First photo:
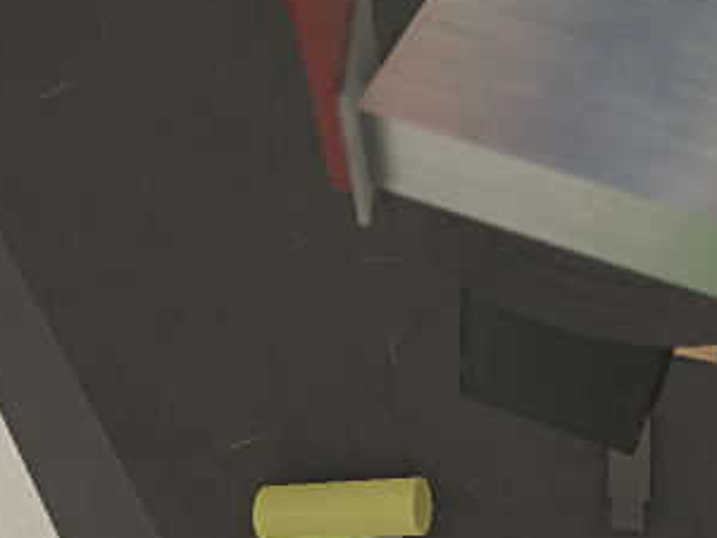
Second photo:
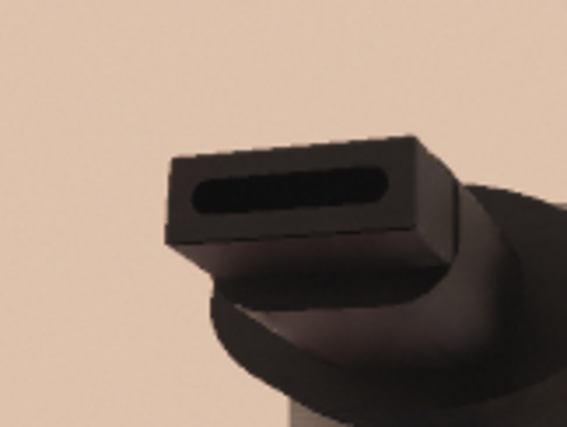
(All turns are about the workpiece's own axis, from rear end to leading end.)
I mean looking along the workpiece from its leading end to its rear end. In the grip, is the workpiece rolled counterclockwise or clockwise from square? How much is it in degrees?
counterclockwise, 21°
